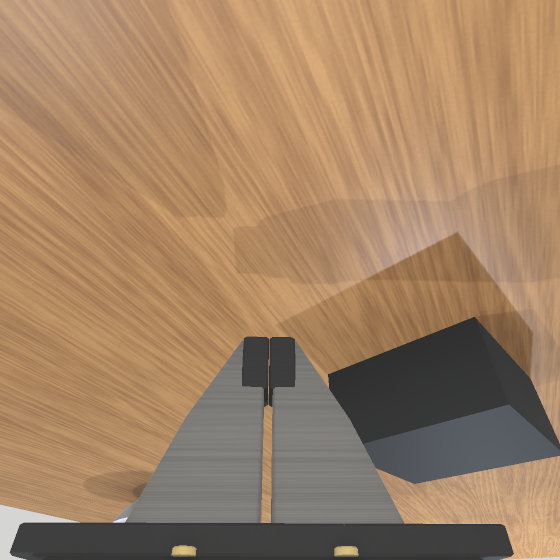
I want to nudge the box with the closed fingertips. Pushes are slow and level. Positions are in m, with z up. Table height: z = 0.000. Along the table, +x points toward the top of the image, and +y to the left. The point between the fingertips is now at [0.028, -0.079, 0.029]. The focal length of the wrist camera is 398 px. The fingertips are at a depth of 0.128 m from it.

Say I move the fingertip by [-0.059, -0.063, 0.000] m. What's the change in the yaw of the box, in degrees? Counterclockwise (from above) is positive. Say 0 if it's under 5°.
0

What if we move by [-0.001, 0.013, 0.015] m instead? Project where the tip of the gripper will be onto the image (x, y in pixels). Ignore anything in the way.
[225, 393]

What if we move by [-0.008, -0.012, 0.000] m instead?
[304, 360]
